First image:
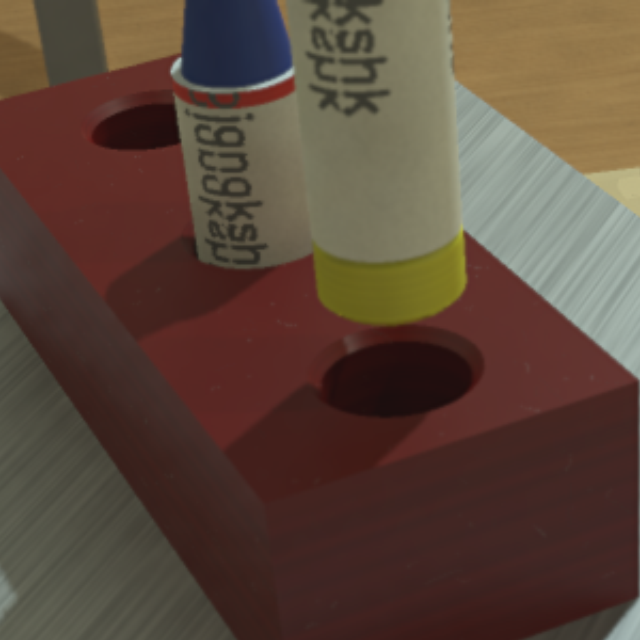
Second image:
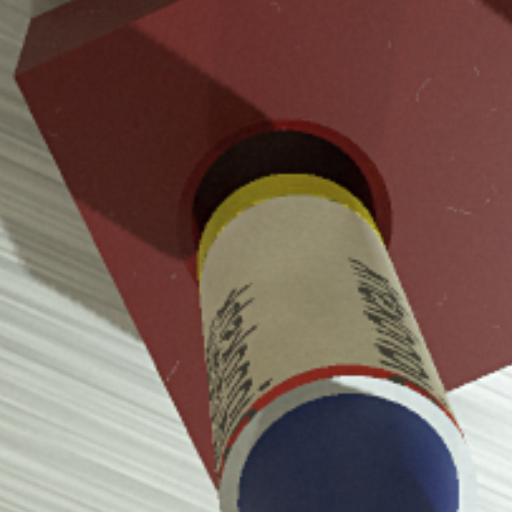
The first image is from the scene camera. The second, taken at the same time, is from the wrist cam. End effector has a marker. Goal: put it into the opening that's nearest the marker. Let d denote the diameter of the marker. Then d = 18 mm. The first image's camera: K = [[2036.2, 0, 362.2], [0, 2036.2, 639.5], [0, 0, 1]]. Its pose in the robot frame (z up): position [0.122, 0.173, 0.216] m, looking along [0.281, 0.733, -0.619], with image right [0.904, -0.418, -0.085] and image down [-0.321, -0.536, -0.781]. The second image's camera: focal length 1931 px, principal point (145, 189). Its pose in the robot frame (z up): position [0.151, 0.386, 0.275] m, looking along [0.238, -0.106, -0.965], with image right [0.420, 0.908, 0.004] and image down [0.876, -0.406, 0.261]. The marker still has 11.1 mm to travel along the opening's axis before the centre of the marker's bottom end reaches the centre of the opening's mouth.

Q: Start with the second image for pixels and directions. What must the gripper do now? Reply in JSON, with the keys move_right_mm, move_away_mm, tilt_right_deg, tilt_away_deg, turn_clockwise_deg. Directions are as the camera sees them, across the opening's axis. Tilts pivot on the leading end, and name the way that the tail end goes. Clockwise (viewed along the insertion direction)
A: {"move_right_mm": 0.4, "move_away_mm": -0.3, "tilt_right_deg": 0, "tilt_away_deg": 0, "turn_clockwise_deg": 0}
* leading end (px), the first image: (392, 292)
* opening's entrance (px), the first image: (395, 369)
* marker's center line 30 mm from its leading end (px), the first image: (372, 55)
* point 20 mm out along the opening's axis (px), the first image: (383, 224)
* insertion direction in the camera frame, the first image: [0.08, 0.78, 0.62]
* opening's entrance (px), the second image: (284, 224)
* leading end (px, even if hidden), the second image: (289, 259)
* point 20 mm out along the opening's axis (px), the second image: (300, 284)
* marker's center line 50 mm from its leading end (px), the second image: (340, 465)
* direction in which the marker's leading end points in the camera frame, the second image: [0.00, -0.26, 0.96]
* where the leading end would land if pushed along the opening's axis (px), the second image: (281, 228)
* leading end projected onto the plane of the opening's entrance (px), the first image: (399, 370)
